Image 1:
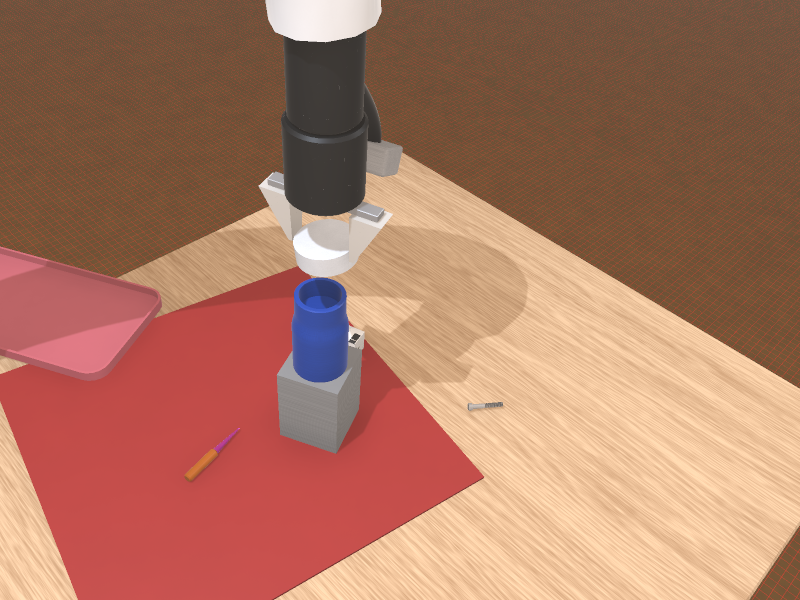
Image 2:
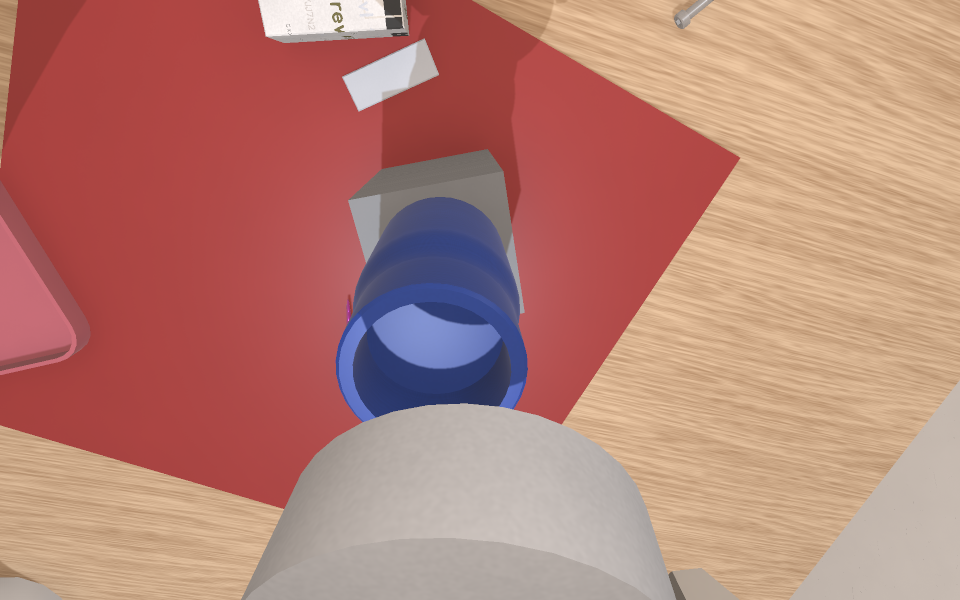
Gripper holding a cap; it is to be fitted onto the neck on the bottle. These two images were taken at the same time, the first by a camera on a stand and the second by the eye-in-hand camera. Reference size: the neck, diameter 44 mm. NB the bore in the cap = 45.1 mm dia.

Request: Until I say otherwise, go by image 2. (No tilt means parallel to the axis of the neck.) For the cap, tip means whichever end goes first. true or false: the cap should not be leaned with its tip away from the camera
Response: false

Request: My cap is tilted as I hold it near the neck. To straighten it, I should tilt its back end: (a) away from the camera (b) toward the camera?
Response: b
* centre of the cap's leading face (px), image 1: (327, 255)
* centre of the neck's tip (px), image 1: (320, 294)
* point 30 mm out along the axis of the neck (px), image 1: (320, 266)
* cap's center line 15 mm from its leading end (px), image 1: (325, 241)
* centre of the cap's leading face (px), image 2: (467, 540)
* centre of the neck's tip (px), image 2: (432, 374)
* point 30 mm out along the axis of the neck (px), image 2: (425, 469)
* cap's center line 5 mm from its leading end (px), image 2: (465, 574)
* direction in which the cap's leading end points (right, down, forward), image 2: [0.04, -0.46, 0.89]
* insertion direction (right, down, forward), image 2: [-0.05, -0.39, 0.92]
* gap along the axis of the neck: 44 mm
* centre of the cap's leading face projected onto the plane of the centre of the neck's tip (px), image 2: (462, 372)
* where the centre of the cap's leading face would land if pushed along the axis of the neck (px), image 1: (327, 297)

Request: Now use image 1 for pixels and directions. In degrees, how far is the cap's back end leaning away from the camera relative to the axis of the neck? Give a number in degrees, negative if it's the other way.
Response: -1
